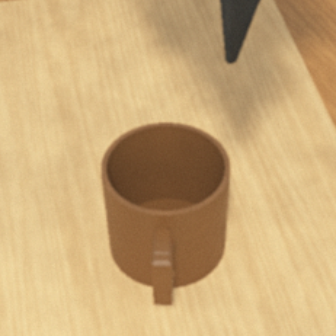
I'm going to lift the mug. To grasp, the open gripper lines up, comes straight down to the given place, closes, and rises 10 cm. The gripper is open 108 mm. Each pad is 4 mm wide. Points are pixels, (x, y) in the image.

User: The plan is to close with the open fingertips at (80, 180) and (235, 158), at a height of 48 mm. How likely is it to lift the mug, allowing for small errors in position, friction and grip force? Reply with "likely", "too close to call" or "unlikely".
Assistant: too close to call
